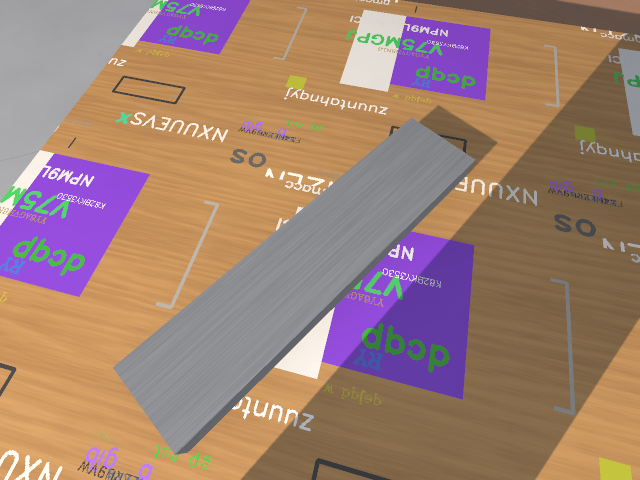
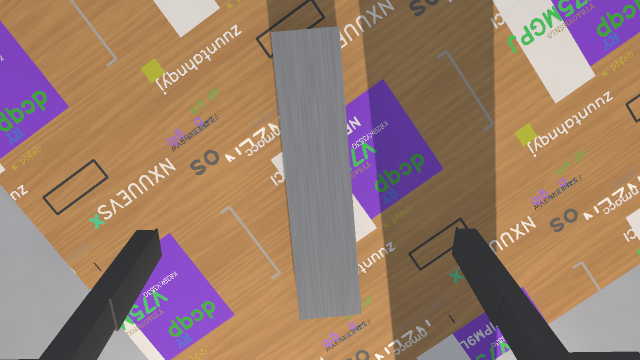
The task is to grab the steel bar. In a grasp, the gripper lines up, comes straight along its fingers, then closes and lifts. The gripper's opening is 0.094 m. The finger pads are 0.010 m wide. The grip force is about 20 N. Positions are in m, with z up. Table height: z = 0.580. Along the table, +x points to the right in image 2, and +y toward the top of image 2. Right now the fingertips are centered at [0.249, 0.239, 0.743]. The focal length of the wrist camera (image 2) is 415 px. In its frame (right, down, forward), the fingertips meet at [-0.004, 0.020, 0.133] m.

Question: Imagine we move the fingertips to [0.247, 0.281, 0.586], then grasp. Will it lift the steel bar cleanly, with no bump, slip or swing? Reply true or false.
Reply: false

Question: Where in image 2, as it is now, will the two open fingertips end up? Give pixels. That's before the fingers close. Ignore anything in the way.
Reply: [235, 116] and [373, 116]

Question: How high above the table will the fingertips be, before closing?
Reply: 0.006 m
